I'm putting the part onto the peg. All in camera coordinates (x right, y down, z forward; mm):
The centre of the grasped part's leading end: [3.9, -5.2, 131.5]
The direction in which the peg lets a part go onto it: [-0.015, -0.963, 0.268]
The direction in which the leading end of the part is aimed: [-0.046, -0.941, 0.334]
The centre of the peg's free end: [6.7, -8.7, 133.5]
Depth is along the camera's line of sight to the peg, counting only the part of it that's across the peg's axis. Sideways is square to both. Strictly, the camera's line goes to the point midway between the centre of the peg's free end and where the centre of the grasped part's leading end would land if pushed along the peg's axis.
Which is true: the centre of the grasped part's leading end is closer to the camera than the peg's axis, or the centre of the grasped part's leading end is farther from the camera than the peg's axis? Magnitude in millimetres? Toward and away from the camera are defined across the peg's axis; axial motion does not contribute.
1.1 mm closer
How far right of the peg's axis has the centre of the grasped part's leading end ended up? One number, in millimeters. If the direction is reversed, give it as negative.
-2.8
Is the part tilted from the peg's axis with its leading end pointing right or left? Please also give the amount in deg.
2° left
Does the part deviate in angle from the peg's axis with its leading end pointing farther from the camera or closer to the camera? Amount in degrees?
4° farther
